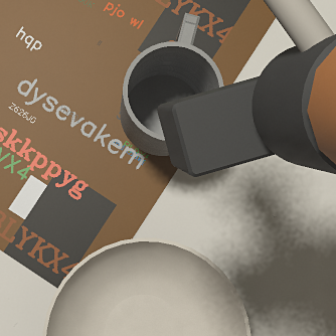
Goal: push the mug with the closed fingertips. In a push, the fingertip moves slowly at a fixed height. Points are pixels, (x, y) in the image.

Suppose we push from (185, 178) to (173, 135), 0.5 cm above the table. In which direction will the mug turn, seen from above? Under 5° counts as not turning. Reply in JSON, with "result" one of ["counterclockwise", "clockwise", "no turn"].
{"result": "no turn"}
